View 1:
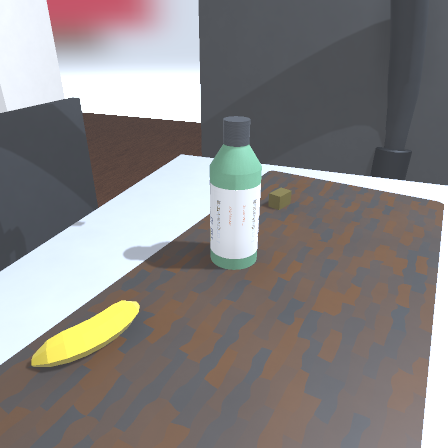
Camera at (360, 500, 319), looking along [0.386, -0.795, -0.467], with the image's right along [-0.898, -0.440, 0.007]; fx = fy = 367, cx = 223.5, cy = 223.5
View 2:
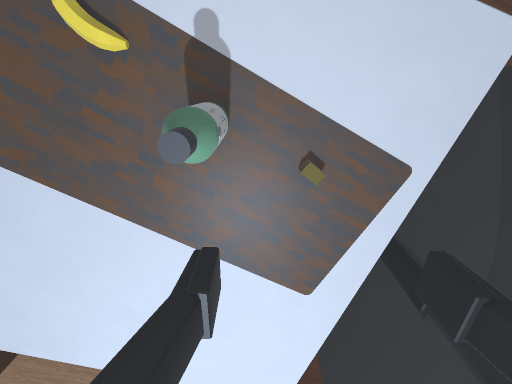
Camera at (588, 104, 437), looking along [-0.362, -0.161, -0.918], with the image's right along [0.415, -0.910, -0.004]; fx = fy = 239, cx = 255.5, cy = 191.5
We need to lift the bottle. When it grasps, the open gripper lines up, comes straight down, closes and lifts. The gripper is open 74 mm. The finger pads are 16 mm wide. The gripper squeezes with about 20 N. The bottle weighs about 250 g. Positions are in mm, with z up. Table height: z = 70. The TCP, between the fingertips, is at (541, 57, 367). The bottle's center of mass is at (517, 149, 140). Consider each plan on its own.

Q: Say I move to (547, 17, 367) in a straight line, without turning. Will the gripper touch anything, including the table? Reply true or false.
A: false

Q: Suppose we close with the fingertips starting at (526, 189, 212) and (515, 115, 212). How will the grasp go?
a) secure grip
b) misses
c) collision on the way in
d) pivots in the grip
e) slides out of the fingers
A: a

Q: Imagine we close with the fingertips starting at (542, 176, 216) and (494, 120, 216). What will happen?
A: It's held firmly, and lifts cleanly.

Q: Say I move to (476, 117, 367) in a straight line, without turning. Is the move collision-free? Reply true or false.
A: true

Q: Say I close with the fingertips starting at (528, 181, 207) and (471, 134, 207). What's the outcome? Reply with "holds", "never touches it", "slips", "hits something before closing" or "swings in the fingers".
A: slips

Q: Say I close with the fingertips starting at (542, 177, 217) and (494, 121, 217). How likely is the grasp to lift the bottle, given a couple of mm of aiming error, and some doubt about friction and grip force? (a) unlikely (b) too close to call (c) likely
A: c

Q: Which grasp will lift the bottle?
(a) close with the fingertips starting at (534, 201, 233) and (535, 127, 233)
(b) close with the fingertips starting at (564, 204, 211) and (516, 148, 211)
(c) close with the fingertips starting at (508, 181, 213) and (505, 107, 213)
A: (c)

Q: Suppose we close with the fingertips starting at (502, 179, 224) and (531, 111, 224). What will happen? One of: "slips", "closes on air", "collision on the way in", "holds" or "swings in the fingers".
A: holds

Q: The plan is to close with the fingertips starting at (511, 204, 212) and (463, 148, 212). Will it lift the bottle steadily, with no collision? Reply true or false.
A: false

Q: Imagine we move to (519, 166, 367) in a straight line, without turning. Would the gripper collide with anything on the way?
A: No
